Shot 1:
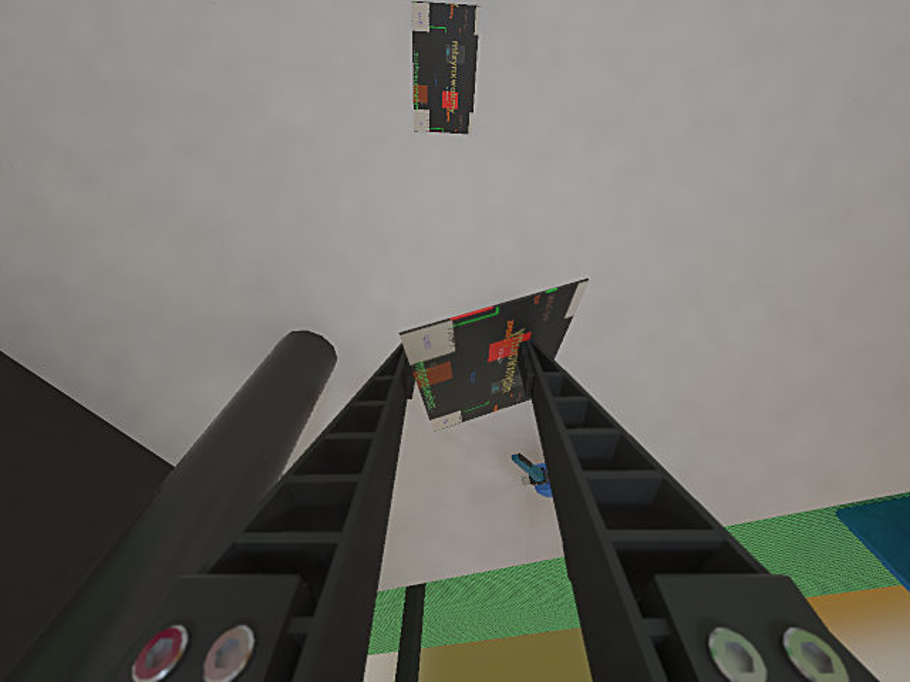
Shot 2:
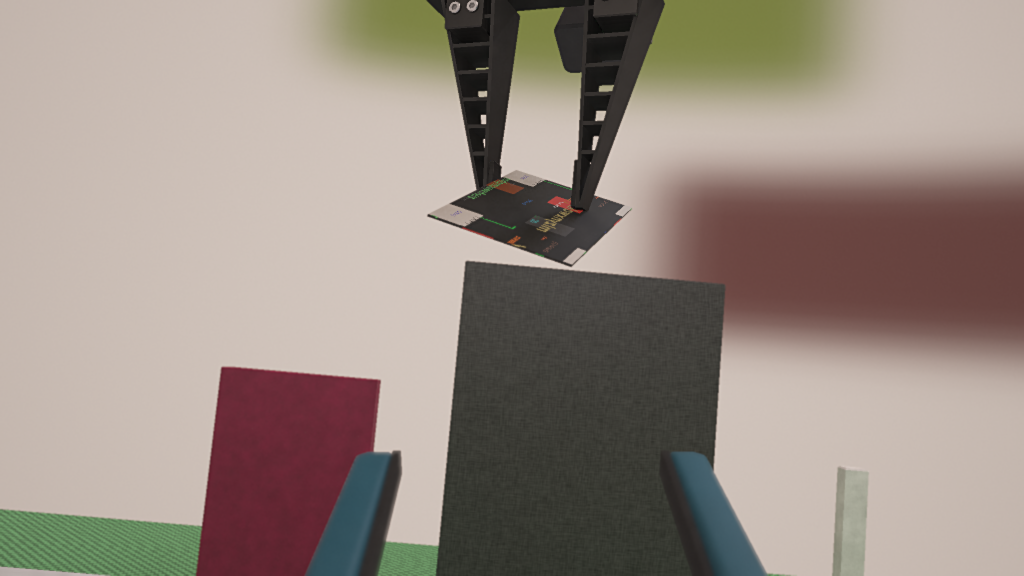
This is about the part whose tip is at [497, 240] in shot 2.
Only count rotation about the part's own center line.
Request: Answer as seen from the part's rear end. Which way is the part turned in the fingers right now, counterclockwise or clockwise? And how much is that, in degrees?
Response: Counterclockwise, 18°
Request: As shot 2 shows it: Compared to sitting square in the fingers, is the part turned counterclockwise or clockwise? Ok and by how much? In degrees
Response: Clockwise, 18°
